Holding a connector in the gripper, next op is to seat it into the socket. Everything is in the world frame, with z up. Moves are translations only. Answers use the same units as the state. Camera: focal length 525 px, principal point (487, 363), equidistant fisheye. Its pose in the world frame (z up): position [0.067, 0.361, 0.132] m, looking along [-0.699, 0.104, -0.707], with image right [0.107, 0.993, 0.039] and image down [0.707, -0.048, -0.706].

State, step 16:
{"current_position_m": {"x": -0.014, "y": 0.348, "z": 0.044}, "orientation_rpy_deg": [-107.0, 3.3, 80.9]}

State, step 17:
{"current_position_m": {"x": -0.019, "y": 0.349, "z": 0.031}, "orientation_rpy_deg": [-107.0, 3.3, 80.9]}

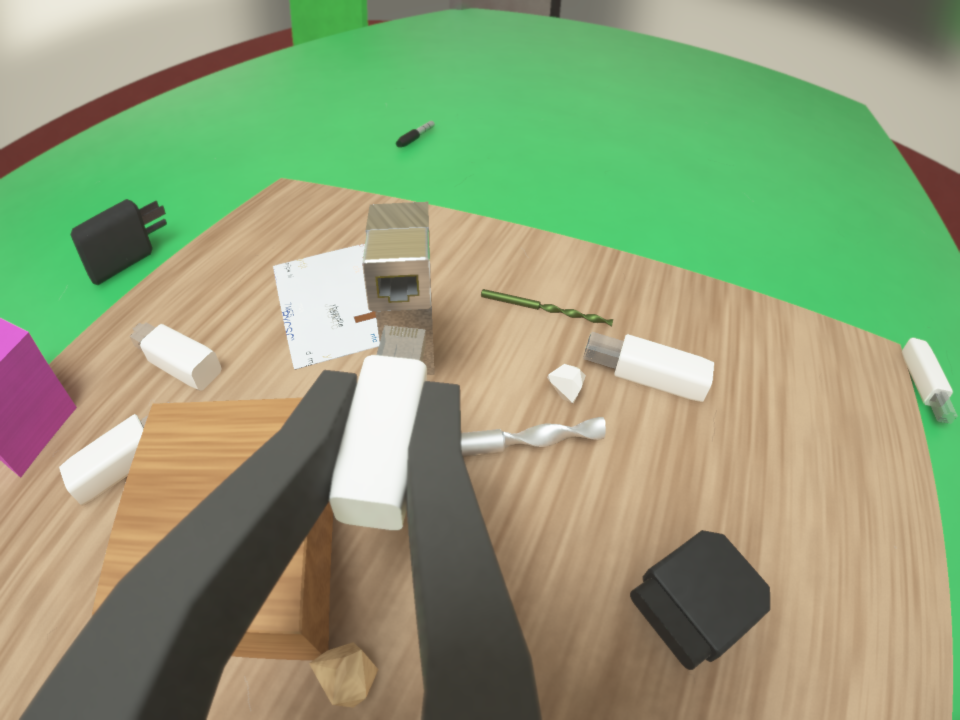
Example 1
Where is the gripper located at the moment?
{"x": -0.019, "y": 0.349, "z": 0.031}
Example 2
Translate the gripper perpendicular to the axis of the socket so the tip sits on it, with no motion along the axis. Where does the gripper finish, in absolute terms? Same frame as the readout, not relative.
{"x": -0.019, "y": 0.346, "z": 0.031}
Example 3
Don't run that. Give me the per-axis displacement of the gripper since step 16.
{"x": -0.005, "y": 0.001, "z": -0.013}
